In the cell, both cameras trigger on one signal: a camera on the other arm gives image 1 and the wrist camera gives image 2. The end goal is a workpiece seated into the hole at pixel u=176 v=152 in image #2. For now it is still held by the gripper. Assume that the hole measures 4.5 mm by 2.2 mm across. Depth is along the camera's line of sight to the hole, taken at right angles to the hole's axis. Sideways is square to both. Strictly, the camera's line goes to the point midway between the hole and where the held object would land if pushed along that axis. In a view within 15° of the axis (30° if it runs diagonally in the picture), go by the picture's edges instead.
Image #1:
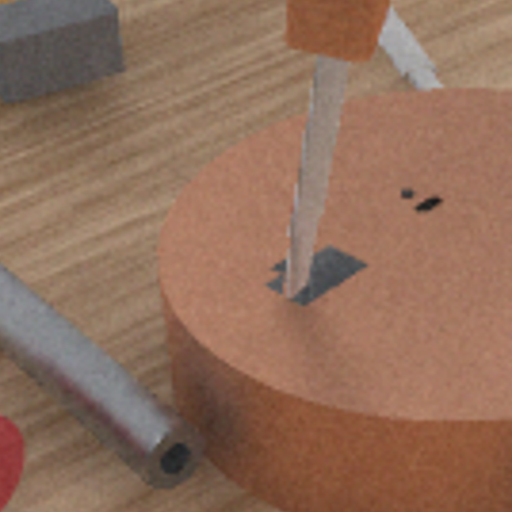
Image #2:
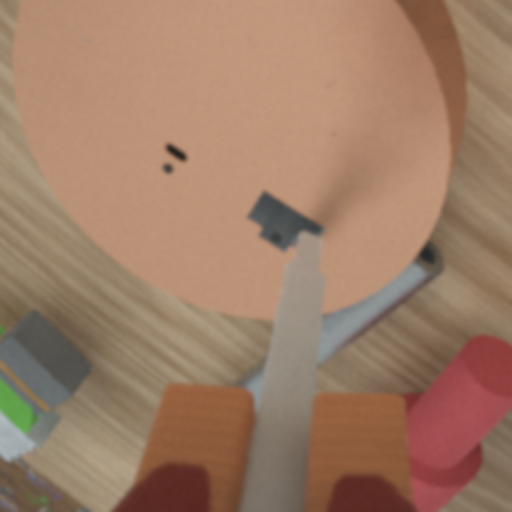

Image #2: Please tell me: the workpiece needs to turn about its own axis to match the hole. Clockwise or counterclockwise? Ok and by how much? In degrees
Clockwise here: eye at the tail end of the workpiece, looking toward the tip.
Can't tell exactly from this view: somewhere between 31.0° clockwise and 3.0° clockwise. A closer look or another angle would help.
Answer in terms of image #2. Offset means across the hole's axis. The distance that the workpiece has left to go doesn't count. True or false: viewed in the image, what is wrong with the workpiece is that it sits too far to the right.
True
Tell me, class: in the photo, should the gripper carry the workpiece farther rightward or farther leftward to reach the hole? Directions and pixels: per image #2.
It should carry it farther leftward.
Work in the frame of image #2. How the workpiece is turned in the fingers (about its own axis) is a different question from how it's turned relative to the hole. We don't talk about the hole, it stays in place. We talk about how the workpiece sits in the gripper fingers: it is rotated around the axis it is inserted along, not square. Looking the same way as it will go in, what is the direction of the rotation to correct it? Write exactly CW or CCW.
CCW
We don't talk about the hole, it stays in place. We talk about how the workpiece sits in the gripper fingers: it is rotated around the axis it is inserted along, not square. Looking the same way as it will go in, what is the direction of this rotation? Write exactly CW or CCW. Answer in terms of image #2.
CW
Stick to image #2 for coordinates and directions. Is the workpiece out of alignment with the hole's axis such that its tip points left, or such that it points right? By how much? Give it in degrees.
4.6° left
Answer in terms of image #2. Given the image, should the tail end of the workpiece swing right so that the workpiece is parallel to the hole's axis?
no
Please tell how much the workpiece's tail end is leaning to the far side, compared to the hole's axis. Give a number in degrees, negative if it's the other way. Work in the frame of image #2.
-19.3
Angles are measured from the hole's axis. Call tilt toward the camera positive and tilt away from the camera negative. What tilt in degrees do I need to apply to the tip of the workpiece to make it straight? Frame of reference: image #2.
+19.3°
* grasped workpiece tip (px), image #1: x=294, y=288
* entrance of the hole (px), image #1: x=428, y=204
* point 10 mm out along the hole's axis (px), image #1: x=427, y=140
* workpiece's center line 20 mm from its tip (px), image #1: x=312, y=185
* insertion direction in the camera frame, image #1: [0.03, 0.79, 0.62]
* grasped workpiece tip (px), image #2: x=310, y=238
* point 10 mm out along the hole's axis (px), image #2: x=148, y=182
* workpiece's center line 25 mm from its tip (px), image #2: x=300, y=306
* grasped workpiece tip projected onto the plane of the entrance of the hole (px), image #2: x=311, y=235
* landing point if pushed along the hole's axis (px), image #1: x=295, y=293
